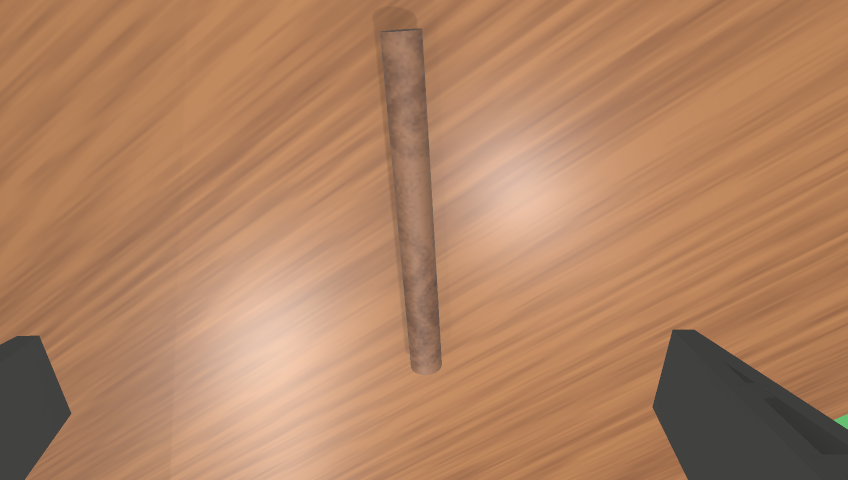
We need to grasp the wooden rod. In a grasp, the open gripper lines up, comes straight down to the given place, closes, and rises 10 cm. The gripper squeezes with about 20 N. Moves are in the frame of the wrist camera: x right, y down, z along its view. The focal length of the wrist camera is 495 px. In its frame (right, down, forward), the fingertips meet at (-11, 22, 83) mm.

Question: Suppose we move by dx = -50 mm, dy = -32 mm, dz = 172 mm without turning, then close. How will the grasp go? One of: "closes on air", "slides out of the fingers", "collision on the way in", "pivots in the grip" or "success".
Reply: collision on the way in

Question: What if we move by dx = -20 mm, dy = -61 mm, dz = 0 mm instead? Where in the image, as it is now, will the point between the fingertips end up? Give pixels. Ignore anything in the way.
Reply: (241, 8)

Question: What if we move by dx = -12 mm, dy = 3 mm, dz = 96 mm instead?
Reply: (362, 309)

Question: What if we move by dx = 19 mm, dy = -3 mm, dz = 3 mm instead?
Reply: (471, 349)

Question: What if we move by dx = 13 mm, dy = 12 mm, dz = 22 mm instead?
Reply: (436, 400)
